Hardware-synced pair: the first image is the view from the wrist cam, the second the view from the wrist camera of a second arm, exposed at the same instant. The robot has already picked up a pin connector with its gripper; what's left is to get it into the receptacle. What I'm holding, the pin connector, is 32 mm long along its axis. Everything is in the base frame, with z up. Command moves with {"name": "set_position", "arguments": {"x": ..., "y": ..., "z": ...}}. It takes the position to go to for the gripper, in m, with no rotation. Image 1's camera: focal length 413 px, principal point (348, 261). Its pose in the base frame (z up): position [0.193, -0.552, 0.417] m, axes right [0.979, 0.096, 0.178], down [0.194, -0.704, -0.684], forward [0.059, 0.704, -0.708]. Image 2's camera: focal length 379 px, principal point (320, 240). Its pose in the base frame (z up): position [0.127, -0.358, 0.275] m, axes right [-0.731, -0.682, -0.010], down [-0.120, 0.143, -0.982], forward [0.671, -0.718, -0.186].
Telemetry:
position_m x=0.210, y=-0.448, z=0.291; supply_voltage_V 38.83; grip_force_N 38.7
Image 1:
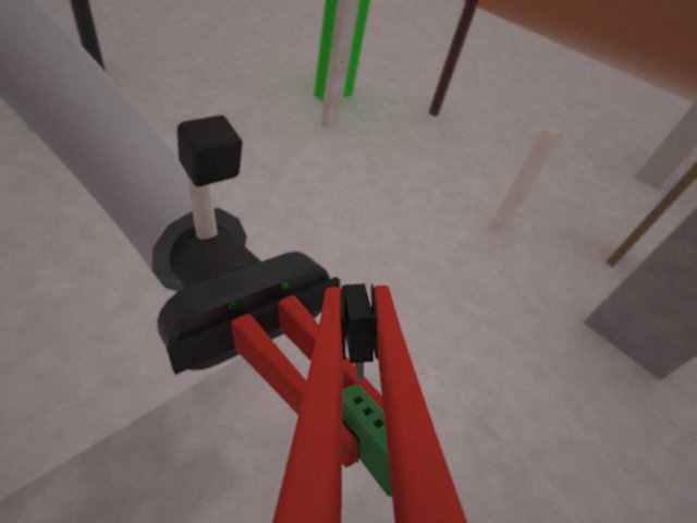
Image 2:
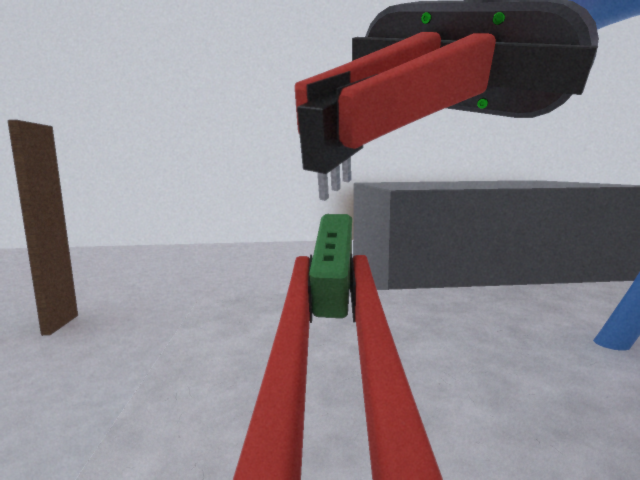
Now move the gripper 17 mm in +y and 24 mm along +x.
{"name": "set_position", "arguments": {"x": 0.234, "y": -0.431, "z": 0.291}}
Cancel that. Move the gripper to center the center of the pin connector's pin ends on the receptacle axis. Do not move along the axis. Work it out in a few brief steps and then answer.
Now at x=0.210, y=-0.448, z=0.291
Move by x=0.003, y=0.000, z=0.001
x: 0.210 + 0.003 = 0.213
y: -0.448 + 0.000 = -0.448
z: 0.291 + 0.001 = 0.292
Answer: {"name": "set_position", "arguments": {"x": 0.213, "y": -0.448, "z": 0.292}}
